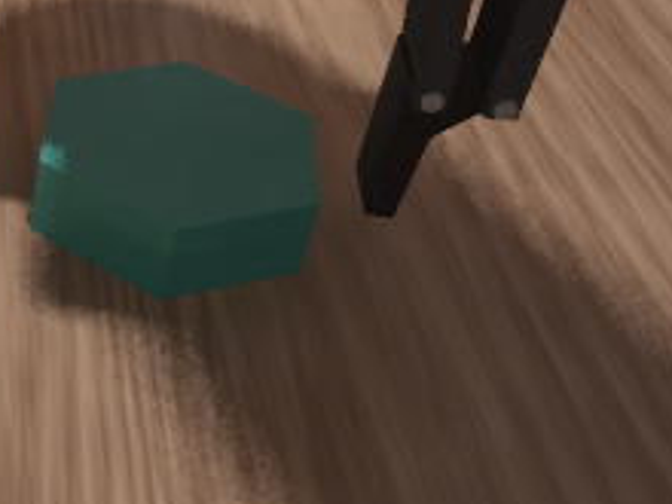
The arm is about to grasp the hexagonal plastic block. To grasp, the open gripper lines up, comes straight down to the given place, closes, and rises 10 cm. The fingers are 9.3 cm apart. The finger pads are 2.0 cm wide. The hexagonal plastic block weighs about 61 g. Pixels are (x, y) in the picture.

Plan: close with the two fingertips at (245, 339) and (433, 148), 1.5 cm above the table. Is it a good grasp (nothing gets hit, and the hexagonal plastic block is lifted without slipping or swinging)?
No.
